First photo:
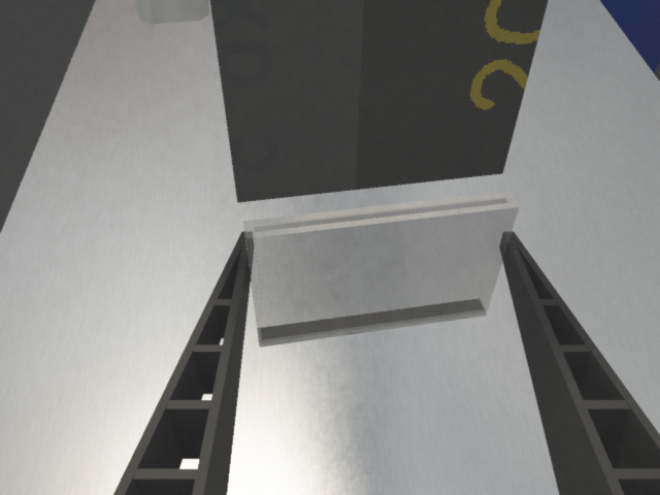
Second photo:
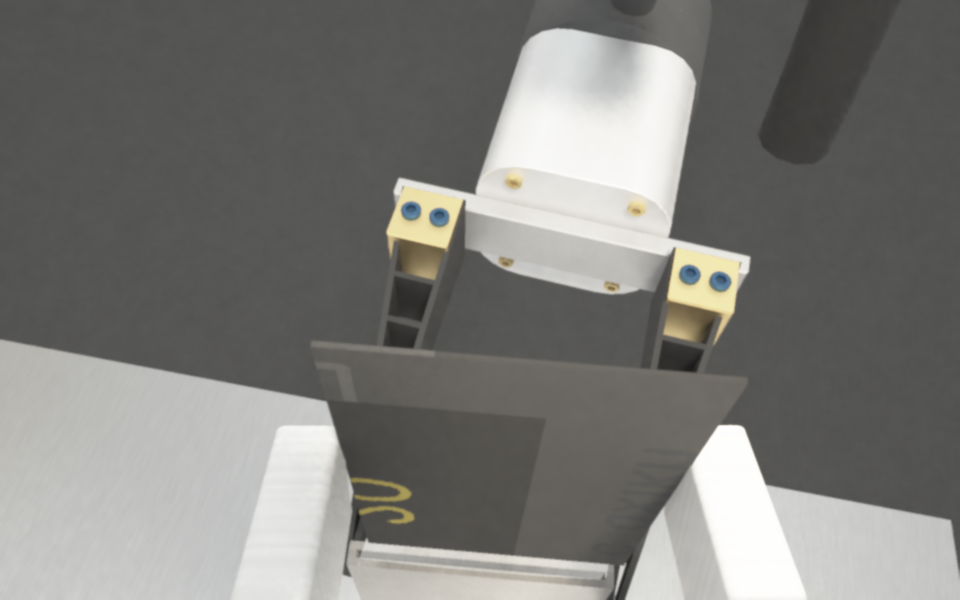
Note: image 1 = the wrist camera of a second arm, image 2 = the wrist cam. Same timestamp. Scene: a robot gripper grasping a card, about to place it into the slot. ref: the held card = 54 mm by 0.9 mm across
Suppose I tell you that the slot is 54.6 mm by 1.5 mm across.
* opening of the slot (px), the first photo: (383, 213)
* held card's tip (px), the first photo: (373, 187)
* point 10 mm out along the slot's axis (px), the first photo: (387, 176)
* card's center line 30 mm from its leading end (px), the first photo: (383, 44)
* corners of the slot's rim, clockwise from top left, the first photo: (257, 225), (501, 198), (504, 202), (258, 230)
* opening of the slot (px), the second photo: (480, 564)
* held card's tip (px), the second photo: (495, 552)
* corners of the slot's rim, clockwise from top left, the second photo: (361, 550), (601, 571), (601, 578), (360, 557)
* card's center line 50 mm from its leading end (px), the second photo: (510, 466)
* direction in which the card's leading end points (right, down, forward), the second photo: [-0.02, 0.53, 0.84]
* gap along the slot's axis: 8.1 mm
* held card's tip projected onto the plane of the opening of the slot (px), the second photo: (494, 562)
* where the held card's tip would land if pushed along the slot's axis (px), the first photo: (371, 217)
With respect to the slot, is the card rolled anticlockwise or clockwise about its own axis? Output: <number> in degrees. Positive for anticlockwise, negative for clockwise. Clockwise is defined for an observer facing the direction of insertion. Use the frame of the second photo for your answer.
0
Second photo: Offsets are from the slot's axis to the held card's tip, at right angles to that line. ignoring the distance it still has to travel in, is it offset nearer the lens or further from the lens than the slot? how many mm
further from the lens, 0.8 mm
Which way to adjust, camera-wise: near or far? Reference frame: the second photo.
Near.
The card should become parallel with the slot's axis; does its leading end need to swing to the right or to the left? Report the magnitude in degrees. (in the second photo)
0°
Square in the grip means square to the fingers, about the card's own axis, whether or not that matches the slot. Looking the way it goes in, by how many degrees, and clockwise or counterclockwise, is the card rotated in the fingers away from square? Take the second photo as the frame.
It's rotated 5° clockwise away from square.
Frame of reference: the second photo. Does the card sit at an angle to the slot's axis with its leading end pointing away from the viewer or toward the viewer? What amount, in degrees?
0°
